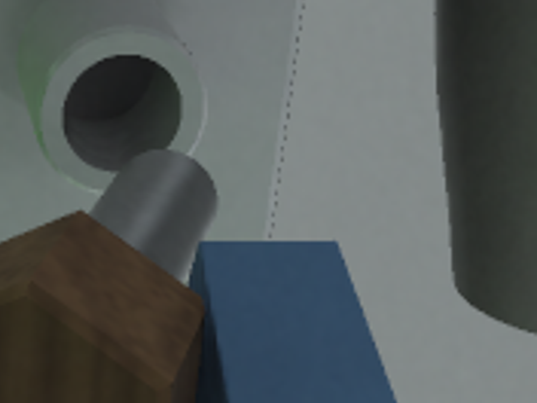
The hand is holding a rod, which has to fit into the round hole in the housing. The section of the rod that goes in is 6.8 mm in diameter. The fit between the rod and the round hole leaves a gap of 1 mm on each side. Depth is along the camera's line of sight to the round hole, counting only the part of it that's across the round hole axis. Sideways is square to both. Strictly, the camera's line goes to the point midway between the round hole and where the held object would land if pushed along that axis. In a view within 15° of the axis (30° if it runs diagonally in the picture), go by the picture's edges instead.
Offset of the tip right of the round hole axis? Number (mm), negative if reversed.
0

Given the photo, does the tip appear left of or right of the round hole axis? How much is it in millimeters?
0 mm

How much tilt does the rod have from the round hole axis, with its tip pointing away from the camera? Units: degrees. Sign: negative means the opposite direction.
11

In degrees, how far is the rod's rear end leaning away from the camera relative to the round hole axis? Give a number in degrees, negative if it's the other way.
-11

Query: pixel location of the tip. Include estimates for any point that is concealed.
(165, 199)

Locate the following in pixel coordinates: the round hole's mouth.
(122, 114)

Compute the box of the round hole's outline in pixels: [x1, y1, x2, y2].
[62, 54, 182, 171]

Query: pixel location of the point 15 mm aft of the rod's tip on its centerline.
(109, 289)

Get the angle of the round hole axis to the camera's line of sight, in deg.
20

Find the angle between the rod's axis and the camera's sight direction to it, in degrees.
22

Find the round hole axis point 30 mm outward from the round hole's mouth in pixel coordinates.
(204, 283)
